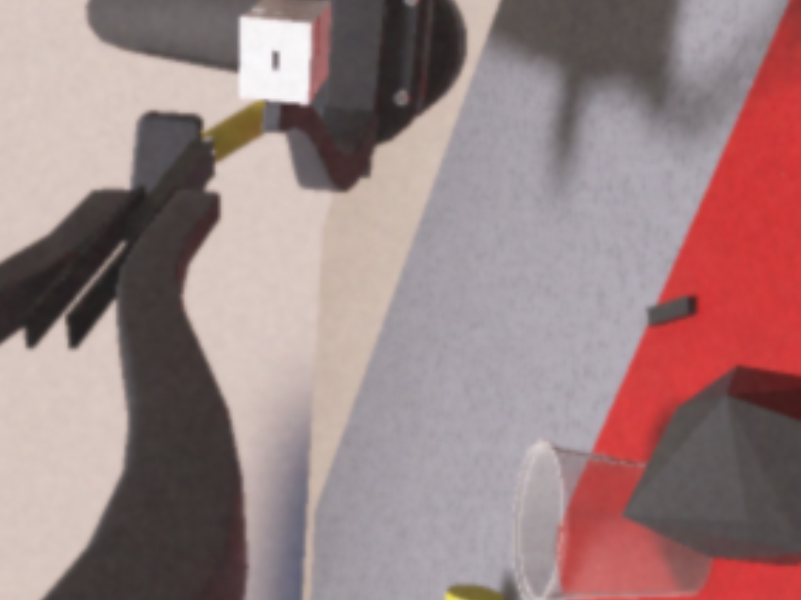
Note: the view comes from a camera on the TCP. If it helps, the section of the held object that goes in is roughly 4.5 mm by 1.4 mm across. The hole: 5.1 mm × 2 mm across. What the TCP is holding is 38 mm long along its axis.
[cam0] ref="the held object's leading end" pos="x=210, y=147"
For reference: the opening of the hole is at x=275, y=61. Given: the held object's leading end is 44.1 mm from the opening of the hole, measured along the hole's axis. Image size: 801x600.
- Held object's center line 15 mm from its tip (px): x=185, y=181
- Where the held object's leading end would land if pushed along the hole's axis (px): x=269, y=76
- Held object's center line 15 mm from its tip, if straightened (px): x=184, y=178

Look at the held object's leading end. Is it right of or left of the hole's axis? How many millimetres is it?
Left, 1.8 mm

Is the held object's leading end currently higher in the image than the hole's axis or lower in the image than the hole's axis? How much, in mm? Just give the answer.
Lower, 3.5 mm

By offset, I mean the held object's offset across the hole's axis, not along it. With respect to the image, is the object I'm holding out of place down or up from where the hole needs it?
down

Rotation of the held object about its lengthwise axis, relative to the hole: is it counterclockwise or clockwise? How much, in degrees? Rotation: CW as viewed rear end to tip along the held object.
Can't tell exactly from this view: somewhere between 17.0 deg clockwise and 18.0 deg counterclockwise. I'd look again from closer, or from another side.

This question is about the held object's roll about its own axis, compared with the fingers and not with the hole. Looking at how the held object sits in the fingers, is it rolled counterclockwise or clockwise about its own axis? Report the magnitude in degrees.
Can't tell exactly from this view: probably between 26.0 deg clockwise and 8.0 deg counterclockwise. A closer look or another angle would help.

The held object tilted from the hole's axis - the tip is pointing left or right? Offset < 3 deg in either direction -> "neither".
neither
